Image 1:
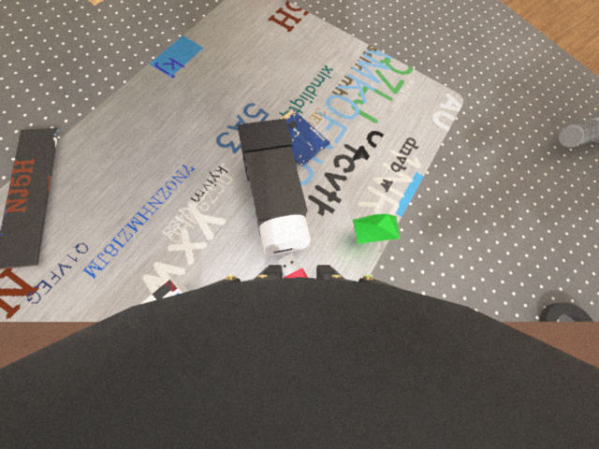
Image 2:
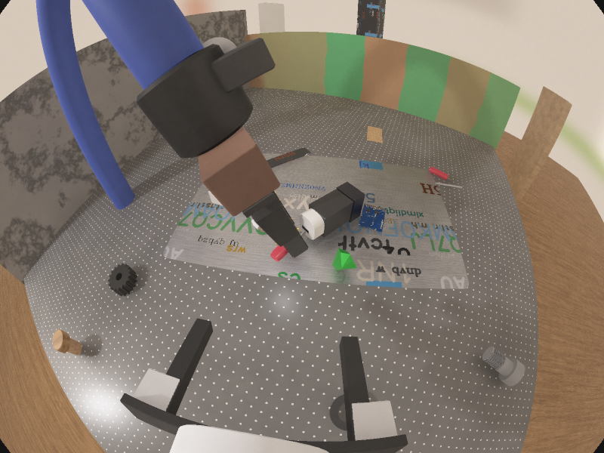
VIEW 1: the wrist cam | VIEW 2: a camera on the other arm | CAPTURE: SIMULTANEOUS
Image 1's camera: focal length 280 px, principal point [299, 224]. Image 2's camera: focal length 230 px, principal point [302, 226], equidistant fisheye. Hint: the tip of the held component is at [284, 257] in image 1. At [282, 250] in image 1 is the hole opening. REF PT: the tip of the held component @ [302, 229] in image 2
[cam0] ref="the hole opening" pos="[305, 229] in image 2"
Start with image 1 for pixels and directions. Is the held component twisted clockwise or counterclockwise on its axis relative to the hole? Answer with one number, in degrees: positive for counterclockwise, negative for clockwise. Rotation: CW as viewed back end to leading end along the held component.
+5

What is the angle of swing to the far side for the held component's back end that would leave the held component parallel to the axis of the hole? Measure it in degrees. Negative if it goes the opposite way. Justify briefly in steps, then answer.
If it were straight, the held component would be seen about 78° from end-on
It's seen about 80° from end-on
Its back end leans 80 - 78 = 2° to the far side, so its leading end points to the near side
So: -2

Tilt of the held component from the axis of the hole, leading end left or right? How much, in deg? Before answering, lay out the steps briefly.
Leading end at [284, 257]
10 mm back along its center line: [291, 270]
If it were straight, that would be at [287, 271]
The difference has a component of 3.8 px right
At about 1.53 px/mm, that's 3.8 / 1.53 = 2.5 mm
Its back end leans asin(2.5 / 10) = 14° that way, so its leading end points left
So: left, 14°
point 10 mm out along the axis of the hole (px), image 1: [286, 264]
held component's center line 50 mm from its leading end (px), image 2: [275, 256]
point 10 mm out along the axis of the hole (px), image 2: [299, 233]
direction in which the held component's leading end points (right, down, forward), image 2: [0.61, -0.61, 0.50]
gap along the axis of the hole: 5.2 mm
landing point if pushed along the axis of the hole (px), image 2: [305, 227]
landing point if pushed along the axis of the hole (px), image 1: [282, 249]

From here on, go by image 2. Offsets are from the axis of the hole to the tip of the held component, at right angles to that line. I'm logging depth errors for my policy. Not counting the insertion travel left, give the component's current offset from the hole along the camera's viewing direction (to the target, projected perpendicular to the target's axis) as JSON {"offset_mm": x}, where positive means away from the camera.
{"offset_mm": -2.4}

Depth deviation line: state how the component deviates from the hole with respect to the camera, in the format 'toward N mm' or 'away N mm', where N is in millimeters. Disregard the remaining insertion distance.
toward 2.4 mm
